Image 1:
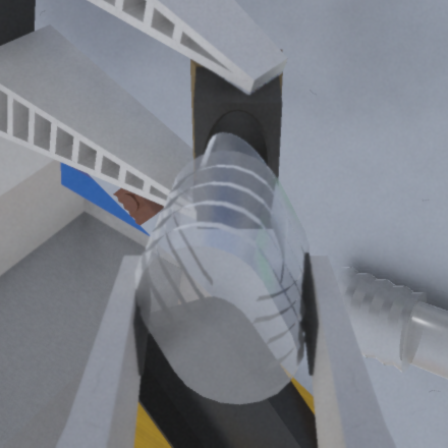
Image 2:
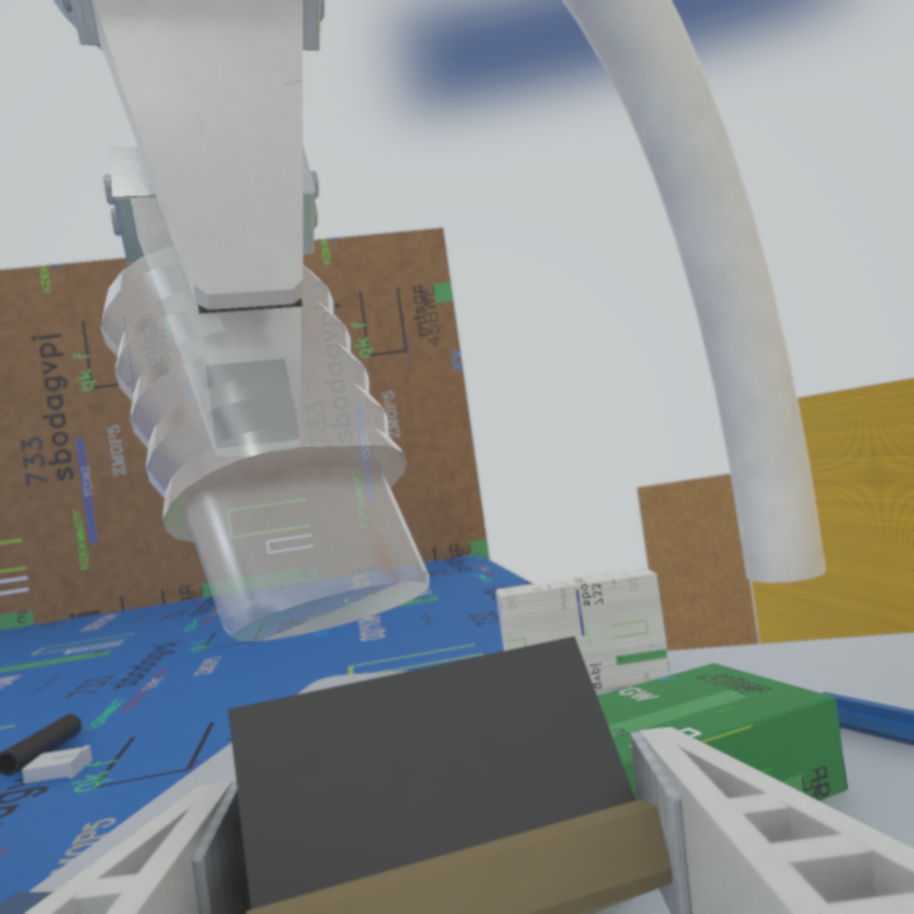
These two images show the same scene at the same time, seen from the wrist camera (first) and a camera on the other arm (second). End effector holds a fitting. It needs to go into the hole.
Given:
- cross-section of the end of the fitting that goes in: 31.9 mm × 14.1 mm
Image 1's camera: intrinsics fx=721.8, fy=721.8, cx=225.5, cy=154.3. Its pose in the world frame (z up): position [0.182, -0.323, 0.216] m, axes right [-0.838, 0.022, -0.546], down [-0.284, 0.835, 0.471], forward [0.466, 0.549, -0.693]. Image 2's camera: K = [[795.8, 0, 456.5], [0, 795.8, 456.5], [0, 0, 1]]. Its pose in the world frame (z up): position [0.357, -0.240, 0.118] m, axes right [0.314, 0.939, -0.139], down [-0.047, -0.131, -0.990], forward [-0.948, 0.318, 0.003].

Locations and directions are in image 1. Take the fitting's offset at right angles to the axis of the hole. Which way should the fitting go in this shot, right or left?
It should go left.
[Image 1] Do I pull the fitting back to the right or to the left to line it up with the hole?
left
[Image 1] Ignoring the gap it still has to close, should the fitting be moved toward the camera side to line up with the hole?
No
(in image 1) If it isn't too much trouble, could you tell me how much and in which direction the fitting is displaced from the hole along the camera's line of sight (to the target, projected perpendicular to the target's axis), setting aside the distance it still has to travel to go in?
4.5 mm toward the camera
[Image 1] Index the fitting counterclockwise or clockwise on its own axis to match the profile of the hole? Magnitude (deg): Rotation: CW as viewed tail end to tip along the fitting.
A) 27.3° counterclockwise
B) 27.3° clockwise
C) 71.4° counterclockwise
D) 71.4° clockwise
B
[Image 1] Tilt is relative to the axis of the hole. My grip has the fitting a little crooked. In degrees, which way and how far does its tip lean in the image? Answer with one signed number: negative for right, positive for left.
-7.1°
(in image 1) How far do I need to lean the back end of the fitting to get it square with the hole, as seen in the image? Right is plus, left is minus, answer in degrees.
7.1°
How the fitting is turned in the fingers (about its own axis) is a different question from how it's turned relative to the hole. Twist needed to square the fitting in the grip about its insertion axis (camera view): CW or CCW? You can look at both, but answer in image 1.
CW
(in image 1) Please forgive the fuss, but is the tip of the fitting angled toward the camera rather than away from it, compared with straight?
No
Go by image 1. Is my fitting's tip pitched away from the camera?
Yes.
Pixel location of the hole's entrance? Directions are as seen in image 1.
[237, 169]
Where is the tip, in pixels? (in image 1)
[248, 189]
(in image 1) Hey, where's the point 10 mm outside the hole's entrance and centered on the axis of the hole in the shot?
[237, 194]
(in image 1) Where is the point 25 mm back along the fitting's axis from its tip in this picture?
[236, 244]
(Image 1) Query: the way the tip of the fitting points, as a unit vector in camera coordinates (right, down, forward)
[0.13, -0.40, 0.91]
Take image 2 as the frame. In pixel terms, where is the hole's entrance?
[401, 702]
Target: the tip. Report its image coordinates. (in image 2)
[339, 610]
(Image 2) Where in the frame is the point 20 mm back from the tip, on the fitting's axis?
[288, 479]
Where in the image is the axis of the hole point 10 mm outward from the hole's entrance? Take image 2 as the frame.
[383, 625]
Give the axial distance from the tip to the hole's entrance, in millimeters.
14.2
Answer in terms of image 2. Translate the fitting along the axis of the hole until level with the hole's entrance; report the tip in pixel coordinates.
[362, 717]
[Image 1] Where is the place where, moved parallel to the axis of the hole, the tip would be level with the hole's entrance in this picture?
[247, 154]
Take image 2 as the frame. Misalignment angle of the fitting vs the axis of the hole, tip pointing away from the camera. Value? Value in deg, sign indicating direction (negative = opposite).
9.2
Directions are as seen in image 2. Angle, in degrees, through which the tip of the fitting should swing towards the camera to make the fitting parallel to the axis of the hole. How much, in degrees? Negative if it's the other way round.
9.2
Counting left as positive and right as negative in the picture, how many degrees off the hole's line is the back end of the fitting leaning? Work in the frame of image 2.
9.1°
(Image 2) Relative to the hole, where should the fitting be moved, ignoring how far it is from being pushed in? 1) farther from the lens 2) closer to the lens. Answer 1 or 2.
2
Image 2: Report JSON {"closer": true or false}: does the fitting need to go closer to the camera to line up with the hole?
{"closer": true}
